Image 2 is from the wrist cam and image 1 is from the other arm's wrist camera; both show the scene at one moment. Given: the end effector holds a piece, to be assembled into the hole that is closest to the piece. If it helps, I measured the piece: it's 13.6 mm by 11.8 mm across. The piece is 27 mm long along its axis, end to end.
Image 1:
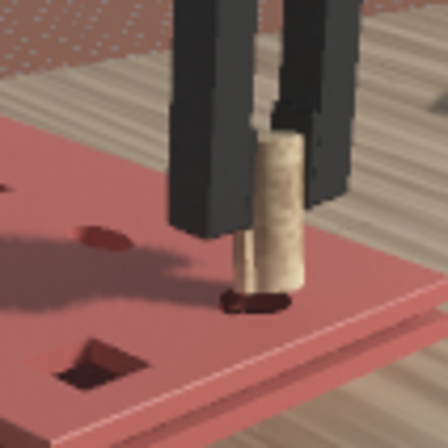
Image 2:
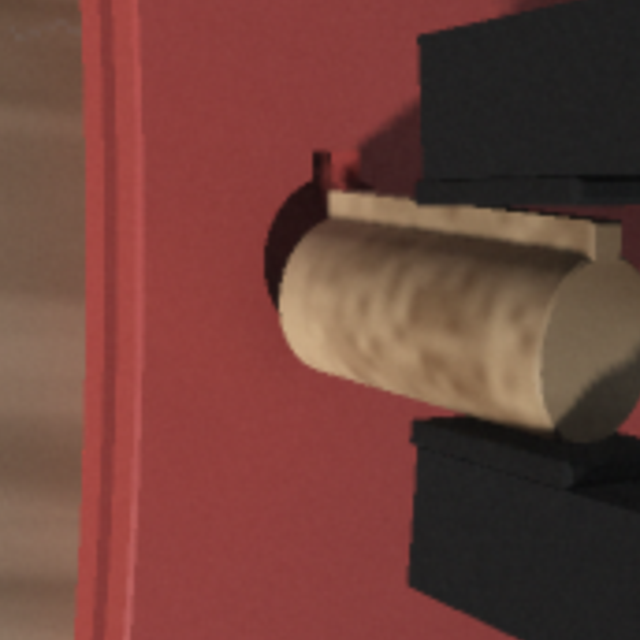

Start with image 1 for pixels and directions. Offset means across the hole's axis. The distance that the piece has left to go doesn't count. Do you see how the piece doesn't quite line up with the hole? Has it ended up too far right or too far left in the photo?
It's ended up too far right.
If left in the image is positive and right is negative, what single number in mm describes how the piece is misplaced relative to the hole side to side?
-2 mm
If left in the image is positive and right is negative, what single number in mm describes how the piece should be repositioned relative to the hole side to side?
+2 mm
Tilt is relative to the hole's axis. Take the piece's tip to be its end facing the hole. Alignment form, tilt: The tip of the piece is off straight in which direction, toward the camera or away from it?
The tip is off straight by 10° toward the camera.
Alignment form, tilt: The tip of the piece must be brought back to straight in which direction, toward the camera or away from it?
The tip must be brought back 10° away from the camera.
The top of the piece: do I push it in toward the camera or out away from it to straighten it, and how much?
In toward the camera, 10 degrees
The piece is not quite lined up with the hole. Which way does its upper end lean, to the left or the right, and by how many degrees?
To the left, 4°
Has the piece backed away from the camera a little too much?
Yes
